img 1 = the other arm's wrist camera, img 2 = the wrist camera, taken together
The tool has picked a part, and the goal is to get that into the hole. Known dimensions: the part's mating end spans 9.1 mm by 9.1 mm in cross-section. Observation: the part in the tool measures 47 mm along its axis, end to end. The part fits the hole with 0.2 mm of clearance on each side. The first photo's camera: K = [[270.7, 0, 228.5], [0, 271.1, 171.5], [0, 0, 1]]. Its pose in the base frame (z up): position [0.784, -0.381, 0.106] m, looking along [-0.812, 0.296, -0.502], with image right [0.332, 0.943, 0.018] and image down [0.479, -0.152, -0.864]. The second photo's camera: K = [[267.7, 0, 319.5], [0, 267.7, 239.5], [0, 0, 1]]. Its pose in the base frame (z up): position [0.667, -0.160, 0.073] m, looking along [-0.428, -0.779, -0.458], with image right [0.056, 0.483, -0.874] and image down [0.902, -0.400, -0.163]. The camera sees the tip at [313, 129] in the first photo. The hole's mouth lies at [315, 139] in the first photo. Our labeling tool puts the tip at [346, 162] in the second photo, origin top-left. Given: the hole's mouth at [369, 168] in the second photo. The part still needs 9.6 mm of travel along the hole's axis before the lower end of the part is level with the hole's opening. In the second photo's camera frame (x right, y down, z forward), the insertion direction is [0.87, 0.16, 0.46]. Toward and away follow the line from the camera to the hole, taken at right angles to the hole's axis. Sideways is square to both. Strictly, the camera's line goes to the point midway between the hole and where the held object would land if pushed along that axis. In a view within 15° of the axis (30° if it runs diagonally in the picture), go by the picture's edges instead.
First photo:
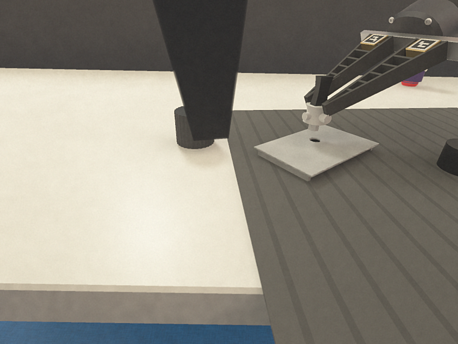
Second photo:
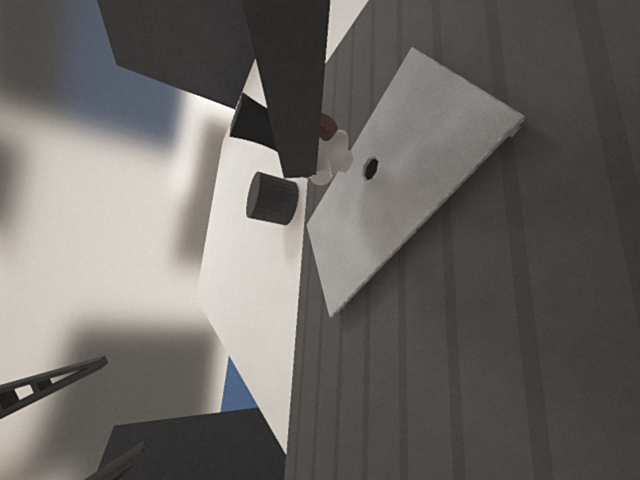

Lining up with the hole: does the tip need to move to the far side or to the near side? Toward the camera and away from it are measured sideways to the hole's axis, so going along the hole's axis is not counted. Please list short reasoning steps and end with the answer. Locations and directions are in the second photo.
The second photo: tip at [346, 162], hole at [369, 168]
The first photo: tip at [313, 129], hole at [315, 139]
Let g be the gap along the axis, d the offset away from the second photo's camera, and s the offset downward in the second photo
s ≈ 0.8 mm
In the second photo it looks 9.9 mm out along the axis: 0.84 g + 0.55 d = 9.9
In the first photo it looks -3.5 mm across the axis (right is positive): -0.99 d - 0.16 s = -3.5
Solving: g = 9.6 mm, d = 3.4 mm
So: near side

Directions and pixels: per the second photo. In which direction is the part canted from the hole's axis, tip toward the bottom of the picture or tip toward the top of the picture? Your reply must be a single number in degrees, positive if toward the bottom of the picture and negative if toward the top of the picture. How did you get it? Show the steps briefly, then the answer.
Tip at [346, 162]
30 mm back along its center line: [281, 134]
If it were straight, that would be at [279, 138]
The difference has a component of 4.4 px toward the top of the picture
At about 2.86 px/mm, that's 4.4 / 2.86 = 1.5 mm
Its tail end leans asin(1.5 / 30) = 3° that way, so its tip points toward the bottom of the picture
So: 3
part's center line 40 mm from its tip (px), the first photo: [322, 84]
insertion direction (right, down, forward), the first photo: [-0.02, 0.86, 0.50]
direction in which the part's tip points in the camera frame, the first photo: [-0.06, 0.88, 0.47]
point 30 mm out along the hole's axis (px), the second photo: [306, 145]
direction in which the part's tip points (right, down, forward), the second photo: [0.85, 0.20, 0.49]
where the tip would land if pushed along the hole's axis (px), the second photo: [364, 169]
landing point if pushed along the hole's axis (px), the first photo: [311, 139]
